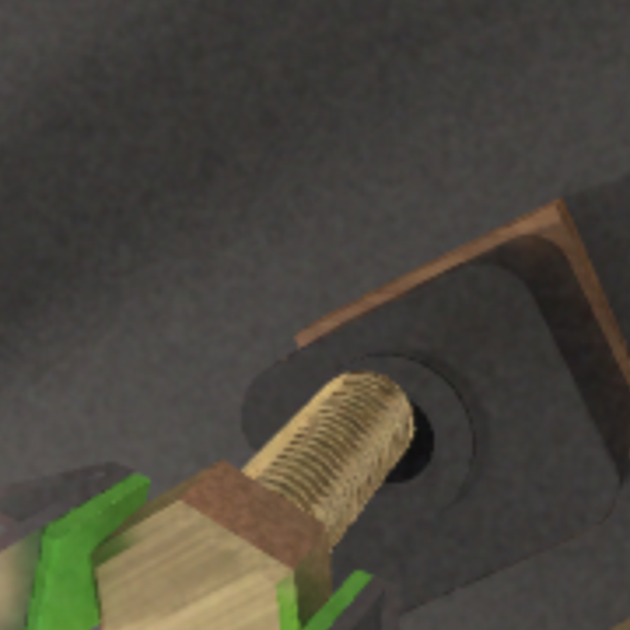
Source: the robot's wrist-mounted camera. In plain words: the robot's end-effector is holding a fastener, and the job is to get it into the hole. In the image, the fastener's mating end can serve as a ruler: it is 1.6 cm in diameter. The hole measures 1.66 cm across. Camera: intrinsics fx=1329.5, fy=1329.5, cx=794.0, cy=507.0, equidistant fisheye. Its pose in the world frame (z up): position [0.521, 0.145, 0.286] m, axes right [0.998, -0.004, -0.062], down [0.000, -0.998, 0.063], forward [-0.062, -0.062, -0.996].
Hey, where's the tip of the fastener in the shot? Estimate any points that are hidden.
[366, 416]
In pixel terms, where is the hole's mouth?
[387, 441]
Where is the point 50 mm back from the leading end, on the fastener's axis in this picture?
[251, 552]
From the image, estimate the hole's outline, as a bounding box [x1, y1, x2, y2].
[343, 396, 431, 486]
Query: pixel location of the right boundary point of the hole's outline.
[431, 441]
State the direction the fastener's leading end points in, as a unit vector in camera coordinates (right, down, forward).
[-0.01, -0.39, 0.92]
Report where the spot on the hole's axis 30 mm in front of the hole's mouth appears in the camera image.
[341, 489]
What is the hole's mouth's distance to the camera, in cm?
24.1 cm
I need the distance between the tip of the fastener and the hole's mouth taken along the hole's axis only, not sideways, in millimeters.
30.6 mm
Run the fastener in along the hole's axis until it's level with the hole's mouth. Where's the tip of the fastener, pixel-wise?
[412, 376]
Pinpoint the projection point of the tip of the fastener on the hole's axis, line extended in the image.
[340, 491]
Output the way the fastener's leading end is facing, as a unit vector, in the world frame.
[-0.06, 0.33, -0.94]
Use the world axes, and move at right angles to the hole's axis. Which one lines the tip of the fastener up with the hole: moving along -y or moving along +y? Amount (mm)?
-y, 11.6 mm
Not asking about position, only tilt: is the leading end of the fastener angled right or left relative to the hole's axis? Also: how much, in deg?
right, 2°
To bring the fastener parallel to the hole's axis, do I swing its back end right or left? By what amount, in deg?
right, 2°
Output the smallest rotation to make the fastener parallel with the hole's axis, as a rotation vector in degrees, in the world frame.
[-5, 2, 1]
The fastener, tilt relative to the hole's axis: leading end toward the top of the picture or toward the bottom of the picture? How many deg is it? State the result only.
up, 6°
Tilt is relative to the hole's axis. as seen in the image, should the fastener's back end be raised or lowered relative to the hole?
it should be raised.
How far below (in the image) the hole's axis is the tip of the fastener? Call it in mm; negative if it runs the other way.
-11.9
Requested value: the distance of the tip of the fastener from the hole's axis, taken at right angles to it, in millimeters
13.1 mm
